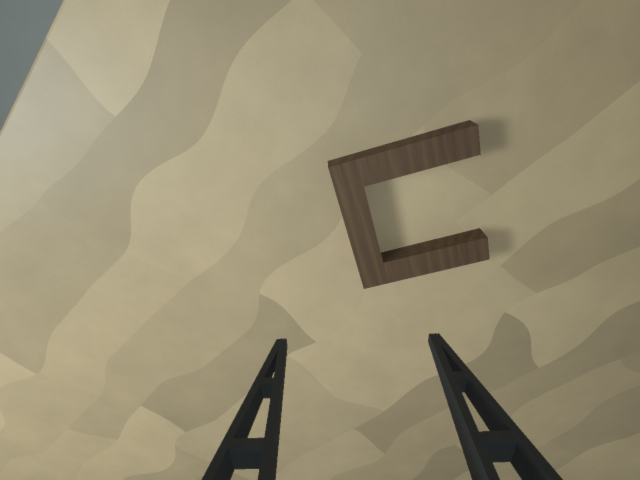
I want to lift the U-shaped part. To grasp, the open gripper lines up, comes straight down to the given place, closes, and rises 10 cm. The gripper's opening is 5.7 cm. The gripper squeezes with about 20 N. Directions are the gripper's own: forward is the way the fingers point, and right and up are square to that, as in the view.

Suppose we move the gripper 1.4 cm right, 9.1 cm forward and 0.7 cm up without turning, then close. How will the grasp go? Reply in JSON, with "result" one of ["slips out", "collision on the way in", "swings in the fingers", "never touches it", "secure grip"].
{"result": "secure grip"}

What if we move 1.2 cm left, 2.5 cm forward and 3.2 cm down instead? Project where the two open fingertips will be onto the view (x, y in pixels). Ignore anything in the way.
[272, 354] and [384, 350]

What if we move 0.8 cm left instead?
[266, 343] and [407, 338]

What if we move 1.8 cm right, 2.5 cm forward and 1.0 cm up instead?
[328, 283] and [455, 278]

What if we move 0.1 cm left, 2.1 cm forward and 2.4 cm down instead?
[292, 348] and [409, 344]
